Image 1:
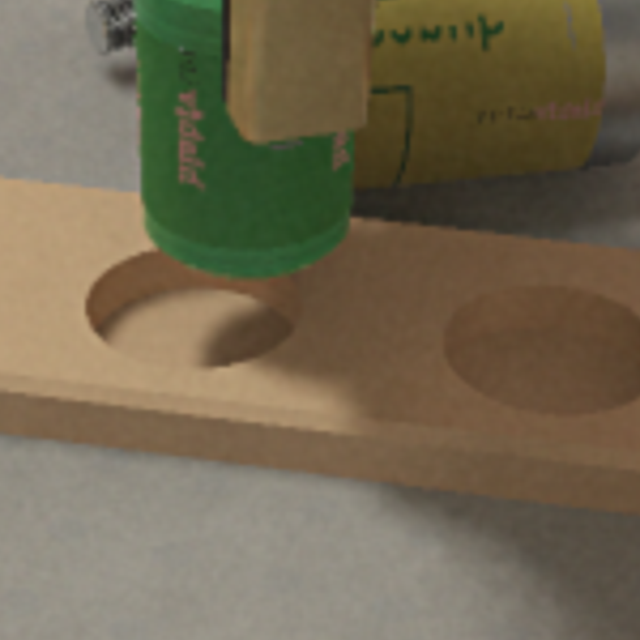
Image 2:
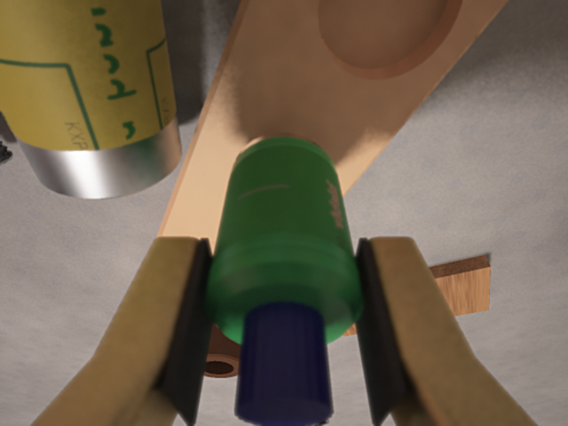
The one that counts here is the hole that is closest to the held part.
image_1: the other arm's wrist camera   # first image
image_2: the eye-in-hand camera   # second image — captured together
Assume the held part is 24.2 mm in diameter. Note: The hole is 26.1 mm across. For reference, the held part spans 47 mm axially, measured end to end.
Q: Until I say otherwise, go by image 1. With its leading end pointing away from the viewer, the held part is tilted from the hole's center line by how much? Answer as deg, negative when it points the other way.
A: 0
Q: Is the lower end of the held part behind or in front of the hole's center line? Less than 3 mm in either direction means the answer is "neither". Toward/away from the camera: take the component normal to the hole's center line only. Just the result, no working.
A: neither
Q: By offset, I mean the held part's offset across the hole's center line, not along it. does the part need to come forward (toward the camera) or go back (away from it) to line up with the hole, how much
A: forward, 1.3 mm
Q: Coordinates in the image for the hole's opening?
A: x=194, y=304
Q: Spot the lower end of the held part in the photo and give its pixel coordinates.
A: x=246, y=231
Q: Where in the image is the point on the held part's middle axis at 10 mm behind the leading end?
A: x=246, y=155
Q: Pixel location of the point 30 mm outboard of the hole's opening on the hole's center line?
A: x=190, y=75
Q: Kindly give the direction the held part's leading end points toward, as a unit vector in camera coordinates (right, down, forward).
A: [-0.03, 0.74, 0.68]
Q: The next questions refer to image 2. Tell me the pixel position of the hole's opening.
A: x=282, y=176
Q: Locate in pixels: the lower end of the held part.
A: x=283, y=179
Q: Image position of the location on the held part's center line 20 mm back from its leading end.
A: x=283, y=245
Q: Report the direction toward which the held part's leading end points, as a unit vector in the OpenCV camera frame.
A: [0.00, -0.68, 0.73]
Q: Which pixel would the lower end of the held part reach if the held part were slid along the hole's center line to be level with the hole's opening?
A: x=283, y=156
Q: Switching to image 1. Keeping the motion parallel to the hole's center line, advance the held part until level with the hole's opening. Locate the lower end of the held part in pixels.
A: x=246, y=298
